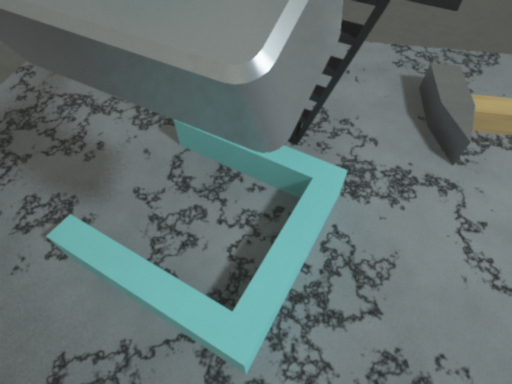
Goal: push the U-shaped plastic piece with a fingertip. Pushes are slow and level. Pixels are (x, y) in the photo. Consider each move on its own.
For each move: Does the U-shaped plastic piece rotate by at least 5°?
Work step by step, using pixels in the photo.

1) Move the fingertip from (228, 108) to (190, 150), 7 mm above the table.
Center of mass: (230, 223)
Looking along the push, its line passes 52 mm right of the center of mass.
Pushing on the right turns it counterclockwise.
Answer: Yes

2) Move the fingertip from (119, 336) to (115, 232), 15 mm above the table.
Center of mass: (230, 223)
Looking along the push, its line passes 56 mm left of the center of mass.
Pushing on the left turns it clockwise.
Answer: Yes

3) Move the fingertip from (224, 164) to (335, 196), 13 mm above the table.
Center of mass: (230, 223)
Looking along the push, its line passes 34 mm left of the center of mass.
Pushing on the left turns it clockwise.
Answer: Yes

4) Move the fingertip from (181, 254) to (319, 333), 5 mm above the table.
Center of mass: (230, 223)
Looking along the push, its line passes 25 mm right of the center of mass.
Pushing on the right turns it counterclockwise.
Answer: Yes

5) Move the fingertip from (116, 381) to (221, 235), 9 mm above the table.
Center of mass: (230, 223)
Looking along the push, its line passes 1 mm left of the center of mass.
That leaves almost no lever to turn it.
Answer: No

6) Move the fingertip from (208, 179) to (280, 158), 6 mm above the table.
Center of mass: (230, 223)
Looking along the push, its line passes 36 mm left of the center of mass.
Pushing on the left turns it clockwise.
Answer: Yes
